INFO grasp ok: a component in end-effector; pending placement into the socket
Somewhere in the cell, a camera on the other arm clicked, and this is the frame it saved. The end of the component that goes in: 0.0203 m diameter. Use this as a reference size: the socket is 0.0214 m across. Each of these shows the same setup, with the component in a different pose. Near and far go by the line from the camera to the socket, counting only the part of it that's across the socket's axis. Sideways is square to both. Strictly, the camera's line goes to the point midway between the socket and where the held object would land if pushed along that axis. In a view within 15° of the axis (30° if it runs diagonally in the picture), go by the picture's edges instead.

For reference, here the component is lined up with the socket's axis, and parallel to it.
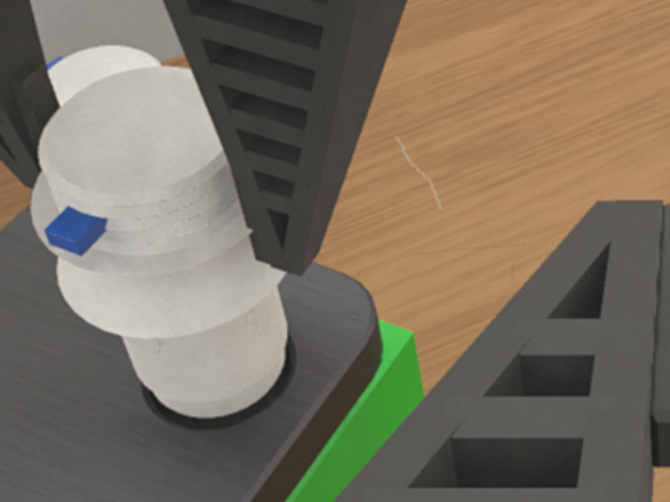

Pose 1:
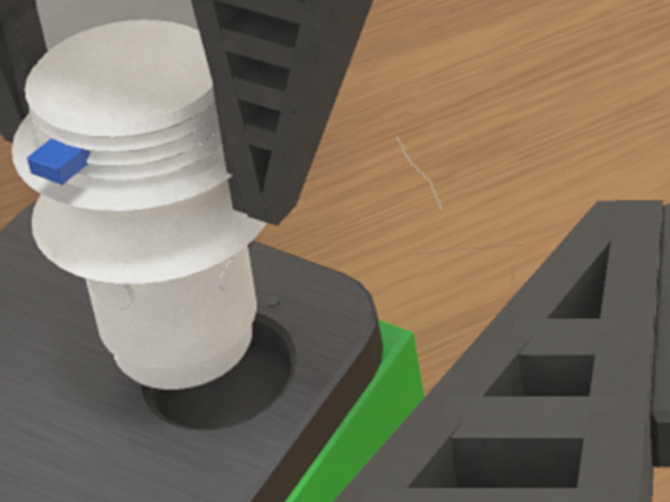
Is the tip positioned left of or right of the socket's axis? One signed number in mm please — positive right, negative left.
-3.7
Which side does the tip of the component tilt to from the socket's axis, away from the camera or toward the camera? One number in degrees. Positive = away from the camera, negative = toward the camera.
-5
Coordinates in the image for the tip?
(184, 342)
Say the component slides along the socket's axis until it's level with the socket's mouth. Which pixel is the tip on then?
(189, 357)
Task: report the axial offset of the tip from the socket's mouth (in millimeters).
3.7 mm

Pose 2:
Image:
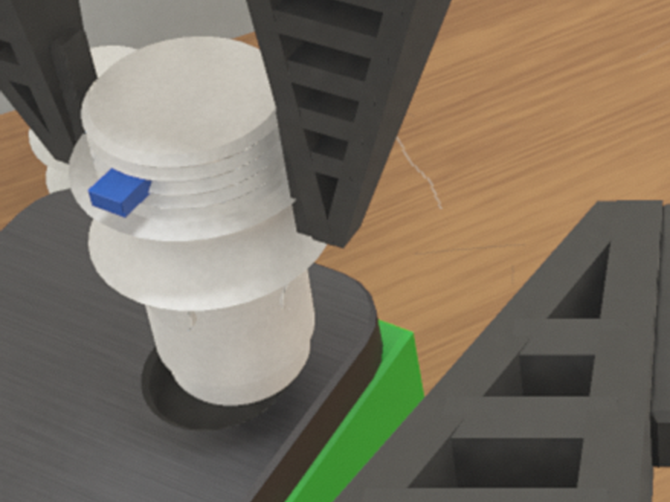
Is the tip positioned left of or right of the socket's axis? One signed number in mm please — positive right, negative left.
3.7
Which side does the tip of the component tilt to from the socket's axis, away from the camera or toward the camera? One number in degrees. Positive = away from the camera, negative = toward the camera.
-2
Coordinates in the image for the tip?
(242, 355)
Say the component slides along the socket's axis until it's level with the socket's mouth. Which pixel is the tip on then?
(249, 378)
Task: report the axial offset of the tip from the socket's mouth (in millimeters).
5.9 mm

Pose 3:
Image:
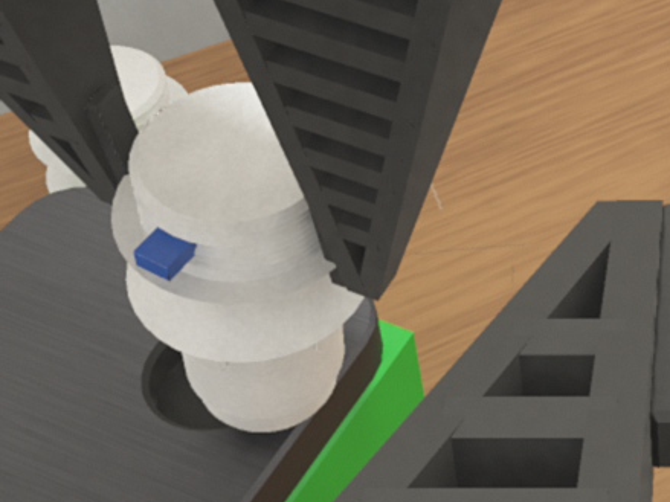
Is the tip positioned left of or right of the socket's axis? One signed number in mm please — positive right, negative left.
6.5
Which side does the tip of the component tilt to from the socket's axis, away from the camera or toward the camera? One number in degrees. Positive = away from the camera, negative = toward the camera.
4
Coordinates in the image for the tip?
(269, 377)
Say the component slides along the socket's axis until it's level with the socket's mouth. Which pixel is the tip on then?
(272, 389)
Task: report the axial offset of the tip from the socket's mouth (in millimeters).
3.1 mm

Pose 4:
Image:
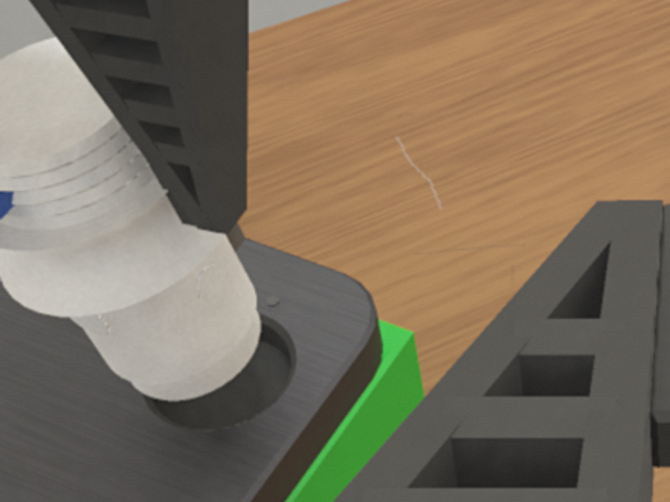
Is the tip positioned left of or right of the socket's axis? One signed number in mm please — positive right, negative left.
-2.3
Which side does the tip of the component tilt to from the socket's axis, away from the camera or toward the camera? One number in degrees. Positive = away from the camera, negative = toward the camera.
-5
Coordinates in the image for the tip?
(195, 347)
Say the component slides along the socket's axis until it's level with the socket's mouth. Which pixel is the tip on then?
(208, 383)
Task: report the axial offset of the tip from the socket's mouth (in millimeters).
9.1 mm

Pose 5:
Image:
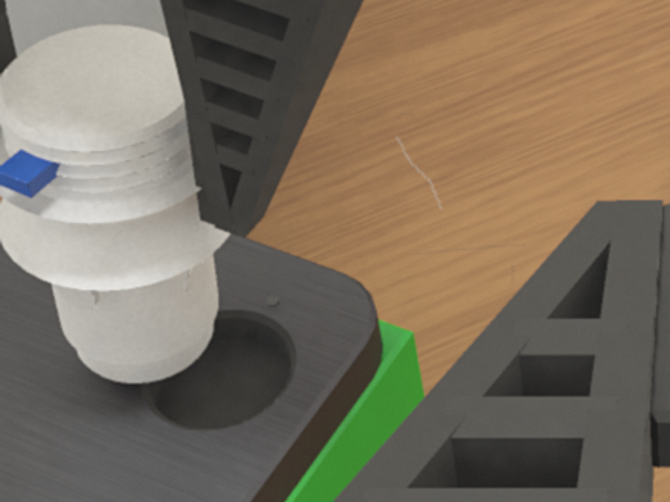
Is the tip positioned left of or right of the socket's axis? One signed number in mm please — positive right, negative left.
-8.5
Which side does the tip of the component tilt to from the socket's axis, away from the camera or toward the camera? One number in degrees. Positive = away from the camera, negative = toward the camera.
-1
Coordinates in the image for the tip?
(145, 334)
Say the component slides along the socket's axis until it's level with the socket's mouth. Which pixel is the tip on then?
(149, 343)
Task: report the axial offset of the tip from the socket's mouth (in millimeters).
2.3 mm

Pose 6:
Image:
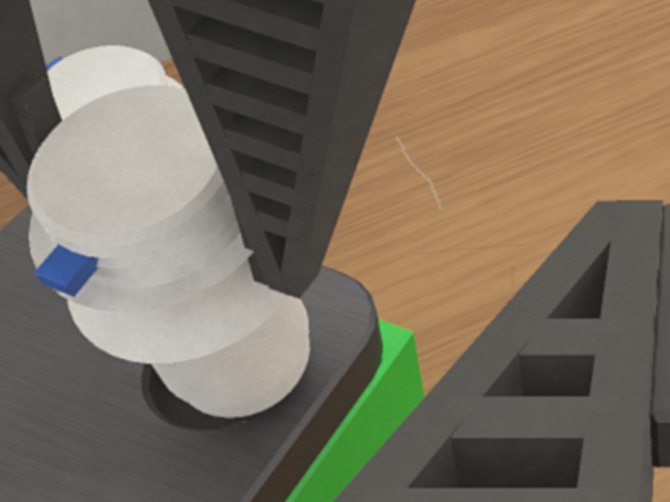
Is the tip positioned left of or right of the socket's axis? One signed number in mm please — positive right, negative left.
3.9
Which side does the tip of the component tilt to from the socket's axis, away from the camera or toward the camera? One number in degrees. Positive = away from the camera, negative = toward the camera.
5
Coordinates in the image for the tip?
(245, 361)
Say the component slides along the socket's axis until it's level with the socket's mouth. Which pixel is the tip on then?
(248, 370)
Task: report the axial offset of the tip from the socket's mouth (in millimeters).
2.5 mm

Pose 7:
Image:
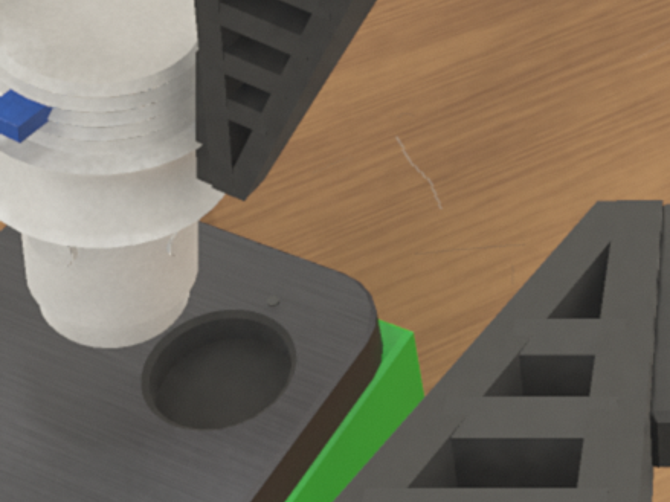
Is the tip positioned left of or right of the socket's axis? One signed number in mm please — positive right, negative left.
-10.4
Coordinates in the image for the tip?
(115, 296)
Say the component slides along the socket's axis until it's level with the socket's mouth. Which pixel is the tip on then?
(145, 375)
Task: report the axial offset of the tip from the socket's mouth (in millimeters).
19.1 mm
